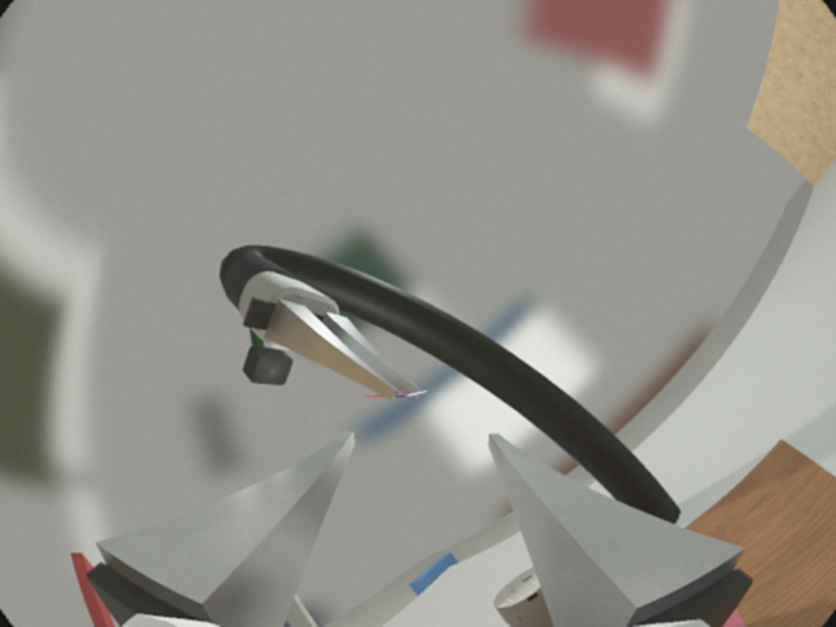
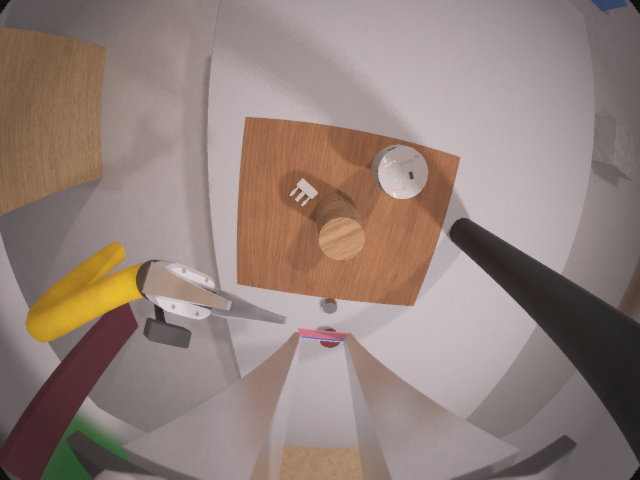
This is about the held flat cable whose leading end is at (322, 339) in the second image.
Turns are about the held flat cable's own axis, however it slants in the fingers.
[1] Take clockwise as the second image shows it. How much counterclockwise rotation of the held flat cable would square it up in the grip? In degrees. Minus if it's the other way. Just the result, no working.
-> 5
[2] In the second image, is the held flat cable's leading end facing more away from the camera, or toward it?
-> away
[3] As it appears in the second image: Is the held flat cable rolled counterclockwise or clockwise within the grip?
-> clockwise
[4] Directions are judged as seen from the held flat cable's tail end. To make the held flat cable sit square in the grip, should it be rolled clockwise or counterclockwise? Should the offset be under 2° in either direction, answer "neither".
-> counterclockwise
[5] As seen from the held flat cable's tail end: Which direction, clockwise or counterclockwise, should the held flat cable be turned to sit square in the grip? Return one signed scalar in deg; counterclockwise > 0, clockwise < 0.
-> 5
